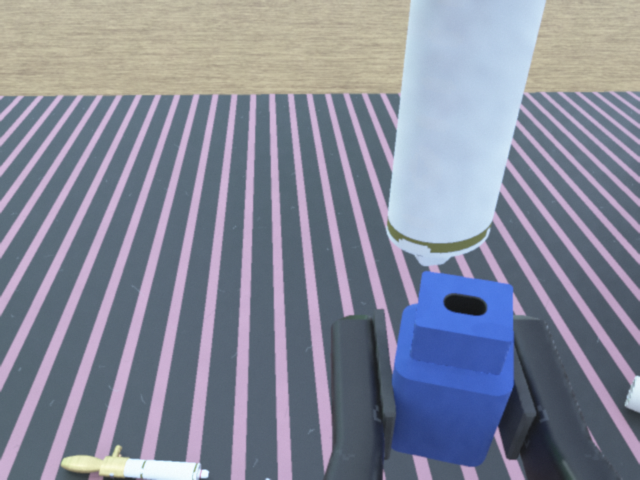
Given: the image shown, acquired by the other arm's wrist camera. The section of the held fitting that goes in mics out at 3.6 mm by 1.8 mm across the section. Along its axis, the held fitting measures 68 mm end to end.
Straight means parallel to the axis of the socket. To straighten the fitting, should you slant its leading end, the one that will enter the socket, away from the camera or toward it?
toward
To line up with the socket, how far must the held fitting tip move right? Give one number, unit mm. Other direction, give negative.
3.9
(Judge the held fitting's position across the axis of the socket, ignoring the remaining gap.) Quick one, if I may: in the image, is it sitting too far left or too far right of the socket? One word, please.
left
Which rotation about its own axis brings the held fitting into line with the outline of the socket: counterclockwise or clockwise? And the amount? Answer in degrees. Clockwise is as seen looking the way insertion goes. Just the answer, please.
clockwise, 22°
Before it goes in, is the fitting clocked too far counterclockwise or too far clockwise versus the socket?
counterclockwise
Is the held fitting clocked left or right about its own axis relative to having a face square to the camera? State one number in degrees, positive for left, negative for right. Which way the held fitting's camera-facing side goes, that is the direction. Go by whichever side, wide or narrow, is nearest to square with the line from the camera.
-23
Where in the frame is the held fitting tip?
(432, 259)
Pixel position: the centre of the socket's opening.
(465, 304)
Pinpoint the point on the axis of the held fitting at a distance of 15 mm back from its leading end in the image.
(454, 131)
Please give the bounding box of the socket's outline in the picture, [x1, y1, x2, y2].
[444, 293, 486, 315]
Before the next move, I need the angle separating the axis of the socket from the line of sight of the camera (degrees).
42°
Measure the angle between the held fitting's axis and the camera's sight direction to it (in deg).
41°
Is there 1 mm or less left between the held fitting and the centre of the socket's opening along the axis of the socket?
no
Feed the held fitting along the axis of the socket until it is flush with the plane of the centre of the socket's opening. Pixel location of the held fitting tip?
(426, 297)
